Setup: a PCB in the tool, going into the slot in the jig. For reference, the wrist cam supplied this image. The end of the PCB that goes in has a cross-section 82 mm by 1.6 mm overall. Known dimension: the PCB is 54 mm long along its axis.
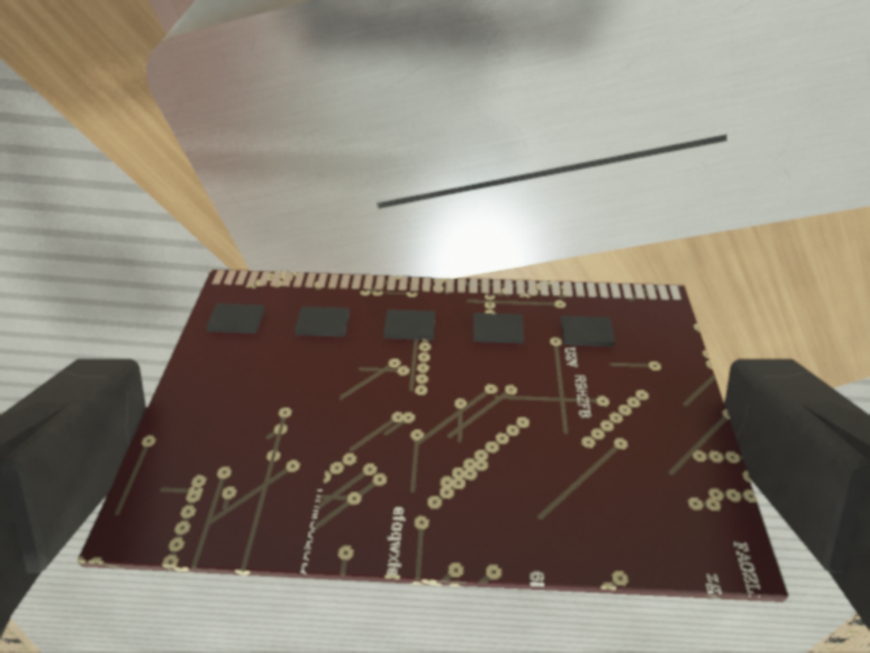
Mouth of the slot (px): [543, 173]
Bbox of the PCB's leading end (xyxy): [221, 268, 673, 290]
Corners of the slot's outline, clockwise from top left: [382, 201], [719, 135], [719, 142], [384, 207]
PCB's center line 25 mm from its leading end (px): [437, 390]
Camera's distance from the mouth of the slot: 16.1 cm
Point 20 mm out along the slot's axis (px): [552, 222]
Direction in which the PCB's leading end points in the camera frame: [0.05, -0.70, 0.71]
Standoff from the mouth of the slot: 49.3 mm
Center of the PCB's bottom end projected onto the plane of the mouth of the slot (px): [448, 140]
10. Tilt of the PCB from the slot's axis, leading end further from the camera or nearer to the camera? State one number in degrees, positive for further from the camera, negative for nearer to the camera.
0
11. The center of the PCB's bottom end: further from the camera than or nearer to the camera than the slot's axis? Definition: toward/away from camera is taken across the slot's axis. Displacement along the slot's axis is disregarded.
Nearer
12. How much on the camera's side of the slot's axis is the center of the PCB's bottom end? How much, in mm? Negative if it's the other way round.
+11.2
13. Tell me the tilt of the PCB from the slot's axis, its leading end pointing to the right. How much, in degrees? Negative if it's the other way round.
+1
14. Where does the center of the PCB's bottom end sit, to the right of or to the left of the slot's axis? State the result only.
Left
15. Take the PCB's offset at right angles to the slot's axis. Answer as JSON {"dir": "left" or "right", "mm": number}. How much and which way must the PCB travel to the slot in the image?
{"dir": "right", "mm": 21.3}
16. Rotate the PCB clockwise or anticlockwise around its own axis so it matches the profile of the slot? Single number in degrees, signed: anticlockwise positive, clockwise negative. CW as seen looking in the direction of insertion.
+14
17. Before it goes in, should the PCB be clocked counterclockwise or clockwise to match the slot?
counterclockwise
